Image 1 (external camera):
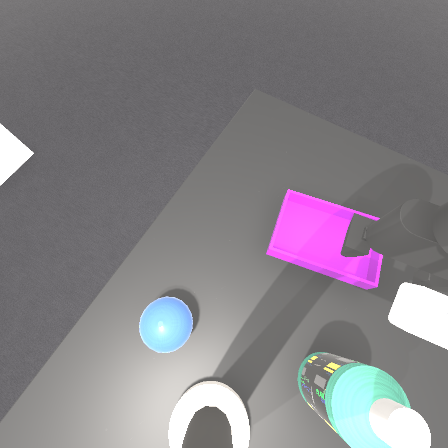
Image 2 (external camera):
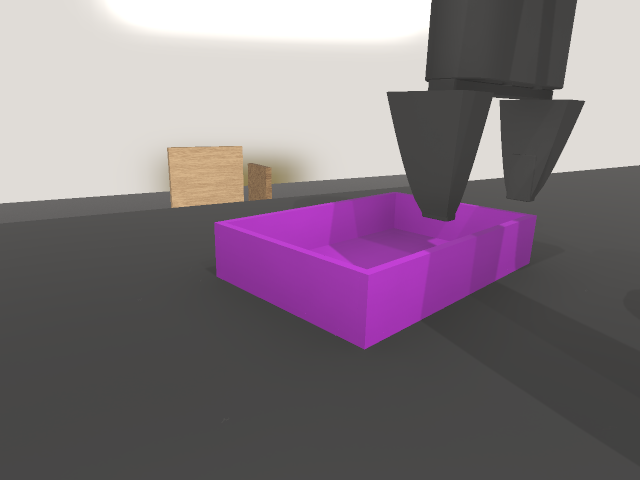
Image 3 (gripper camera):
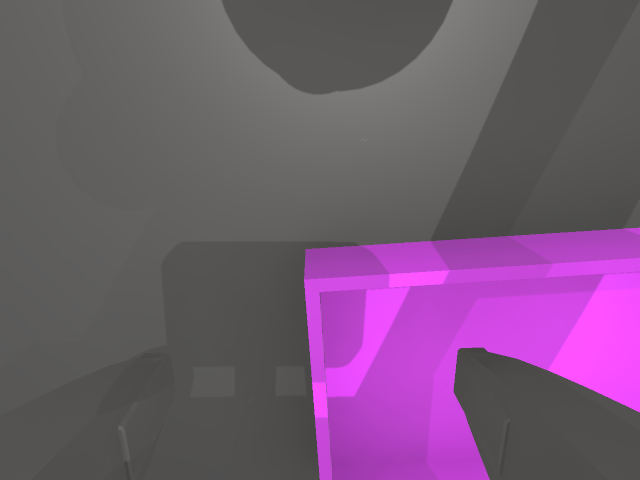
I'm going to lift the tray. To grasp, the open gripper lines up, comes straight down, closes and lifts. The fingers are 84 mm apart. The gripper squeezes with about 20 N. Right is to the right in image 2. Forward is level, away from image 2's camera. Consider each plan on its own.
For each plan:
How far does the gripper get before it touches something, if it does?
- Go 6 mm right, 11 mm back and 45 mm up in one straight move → All the way
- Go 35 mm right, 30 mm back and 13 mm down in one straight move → About 21 mm
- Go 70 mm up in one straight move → All the way
